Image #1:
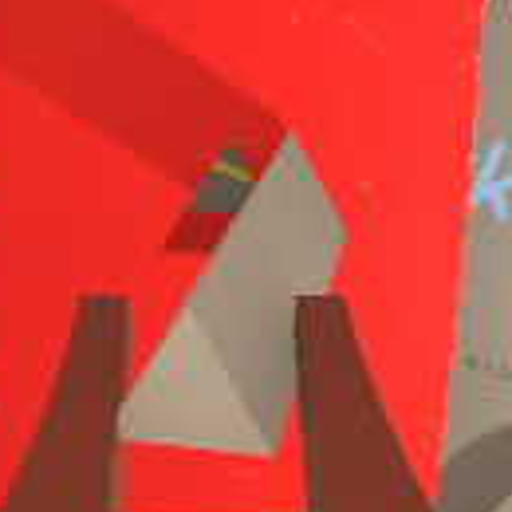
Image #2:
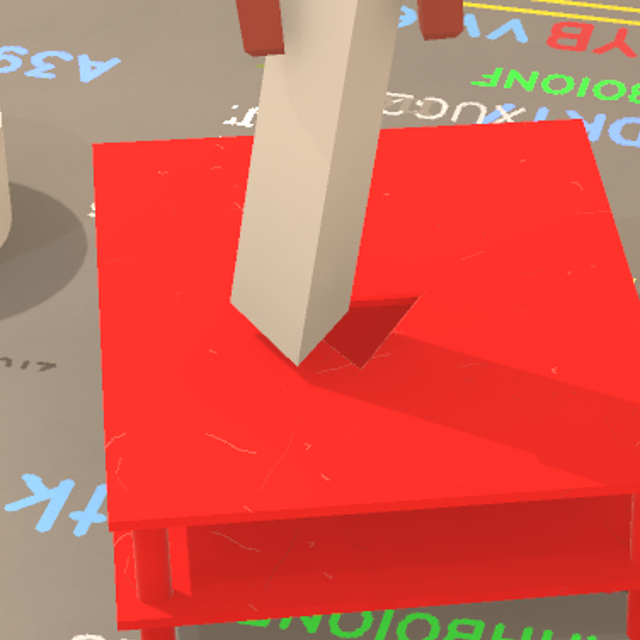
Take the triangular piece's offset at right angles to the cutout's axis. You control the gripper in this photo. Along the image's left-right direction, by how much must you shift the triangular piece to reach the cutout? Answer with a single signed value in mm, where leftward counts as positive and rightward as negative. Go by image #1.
+9.6 mm
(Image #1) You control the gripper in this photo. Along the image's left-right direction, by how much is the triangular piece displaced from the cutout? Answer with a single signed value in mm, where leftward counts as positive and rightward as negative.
-9.6 mm
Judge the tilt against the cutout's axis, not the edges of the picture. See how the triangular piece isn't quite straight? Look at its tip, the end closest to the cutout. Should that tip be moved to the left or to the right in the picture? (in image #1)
Left
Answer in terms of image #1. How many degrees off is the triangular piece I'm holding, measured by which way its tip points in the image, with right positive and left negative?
9°
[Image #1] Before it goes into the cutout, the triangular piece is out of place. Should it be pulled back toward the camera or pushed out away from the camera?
Pushed out
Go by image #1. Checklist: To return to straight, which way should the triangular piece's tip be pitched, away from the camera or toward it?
The tip should be pitched 2° toward the camera.
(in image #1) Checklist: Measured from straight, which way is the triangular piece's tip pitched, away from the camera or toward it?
The tip is pitched 2° away from the camera.
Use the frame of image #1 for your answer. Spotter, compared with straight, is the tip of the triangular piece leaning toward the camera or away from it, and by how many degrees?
Away from the camera, 2°
